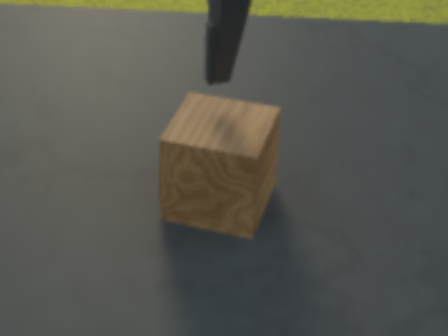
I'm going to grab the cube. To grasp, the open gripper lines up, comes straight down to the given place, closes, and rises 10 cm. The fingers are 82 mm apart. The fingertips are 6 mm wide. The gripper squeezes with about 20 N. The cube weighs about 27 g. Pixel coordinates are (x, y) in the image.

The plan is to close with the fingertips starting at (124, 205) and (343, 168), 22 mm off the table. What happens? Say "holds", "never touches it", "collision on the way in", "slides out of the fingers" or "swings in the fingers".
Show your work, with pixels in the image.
Way in: clear.
The fingers overlap it by 14 mm from their tips.
They meet a corner or a slope.
That's too steep for friction to hold.
Answer: slides out of the fingers
